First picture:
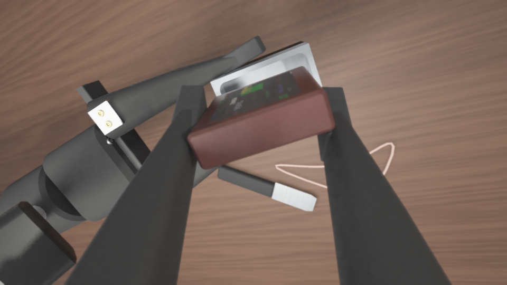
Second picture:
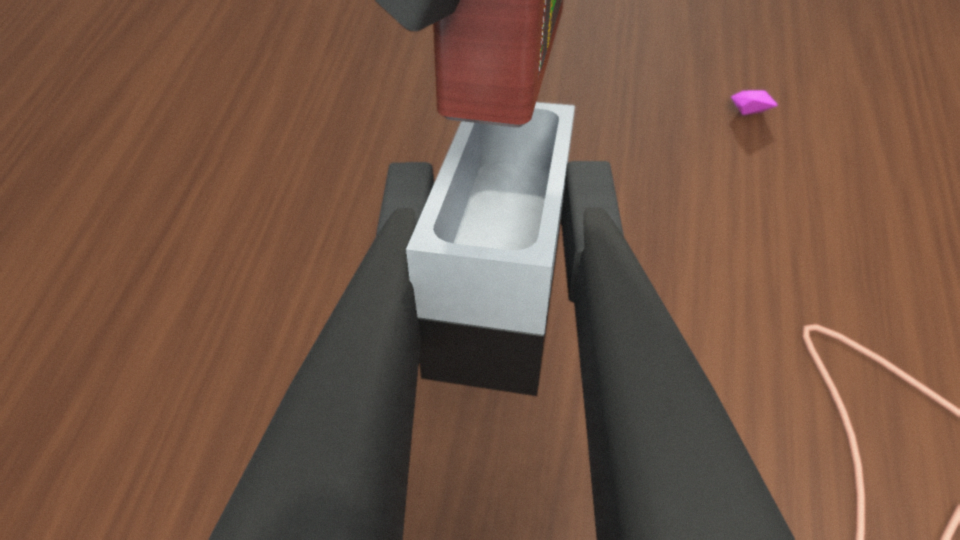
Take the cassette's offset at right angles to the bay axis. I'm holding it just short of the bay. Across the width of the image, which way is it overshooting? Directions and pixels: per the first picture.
To the left.

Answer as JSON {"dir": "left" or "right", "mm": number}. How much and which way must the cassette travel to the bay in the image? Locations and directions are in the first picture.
{"dir": "right", "mm": 2.1}

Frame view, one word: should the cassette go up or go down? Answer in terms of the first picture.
up

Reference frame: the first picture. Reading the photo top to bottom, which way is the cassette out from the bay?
Toward the bottom

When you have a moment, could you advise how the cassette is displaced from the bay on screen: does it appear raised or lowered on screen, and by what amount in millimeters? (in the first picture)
Lowered, 1.4 mm

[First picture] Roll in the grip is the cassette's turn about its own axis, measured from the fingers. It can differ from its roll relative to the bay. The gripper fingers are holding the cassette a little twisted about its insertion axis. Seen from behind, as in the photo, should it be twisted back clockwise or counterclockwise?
Clockwise
